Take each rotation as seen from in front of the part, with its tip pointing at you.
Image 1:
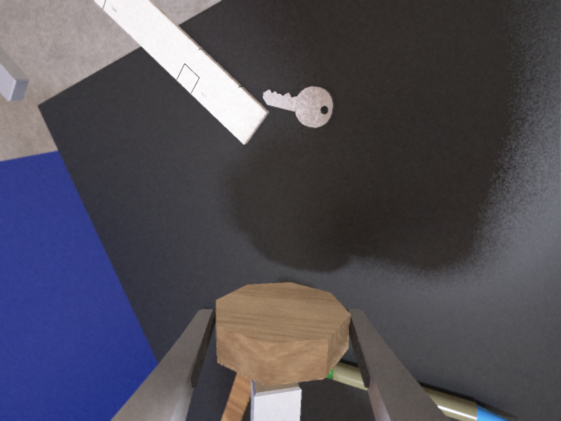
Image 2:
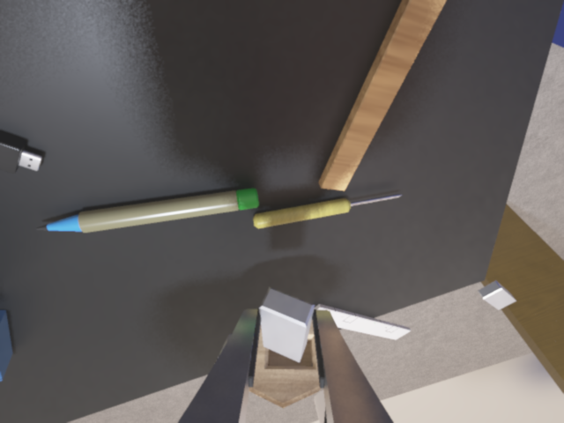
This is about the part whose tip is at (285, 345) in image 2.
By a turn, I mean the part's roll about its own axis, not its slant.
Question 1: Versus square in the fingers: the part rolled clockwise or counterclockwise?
counterclockwise
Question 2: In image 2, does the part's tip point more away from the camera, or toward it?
away
